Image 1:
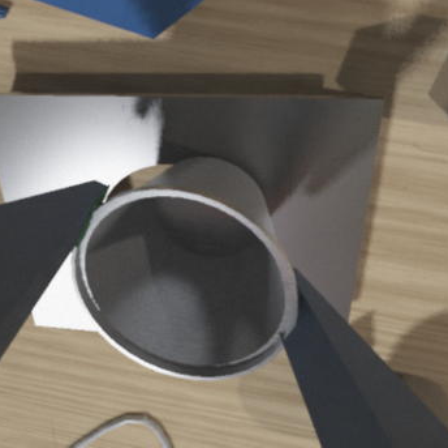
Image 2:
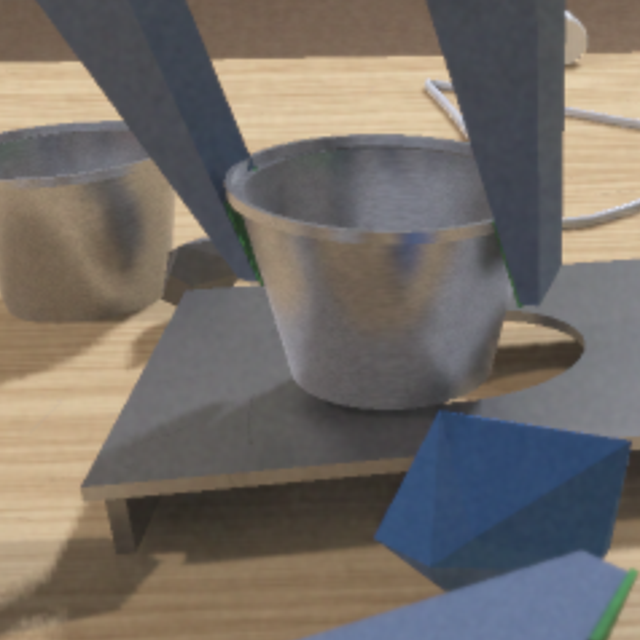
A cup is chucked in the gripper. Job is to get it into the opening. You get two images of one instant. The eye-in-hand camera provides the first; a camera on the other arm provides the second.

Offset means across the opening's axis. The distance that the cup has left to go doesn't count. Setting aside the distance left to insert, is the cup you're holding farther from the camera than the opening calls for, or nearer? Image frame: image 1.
Nearer
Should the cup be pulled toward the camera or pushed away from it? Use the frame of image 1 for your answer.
pushed
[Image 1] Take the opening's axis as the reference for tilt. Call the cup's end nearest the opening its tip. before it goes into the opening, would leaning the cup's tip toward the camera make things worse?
no
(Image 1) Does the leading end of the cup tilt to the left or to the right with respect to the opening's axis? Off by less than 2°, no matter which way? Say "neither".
Right
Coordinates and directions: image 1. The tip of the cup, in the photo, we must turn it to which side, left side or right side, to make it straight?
left
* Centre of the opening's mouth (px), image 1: (173, 229)
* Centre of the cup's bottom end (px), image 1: (207, 210)
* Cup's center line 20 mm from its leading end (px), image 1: (192, 251)
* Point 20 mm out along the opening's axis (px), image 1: (160, 275)
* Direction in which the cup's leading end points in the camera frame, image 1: [0.24, -0.37, 0.90]
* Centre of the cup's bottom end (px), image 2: (393, 366)
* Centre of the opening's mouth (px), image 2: (460, 352)
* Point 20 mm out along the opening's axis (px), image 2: (448, 250)
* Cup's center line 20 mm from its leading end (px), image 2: (391, 261)
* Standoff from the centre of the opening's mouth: 2.1 mm
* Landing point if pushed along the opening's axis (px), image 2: (394, 377)
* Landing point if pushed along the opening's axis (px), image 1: (208, 206)
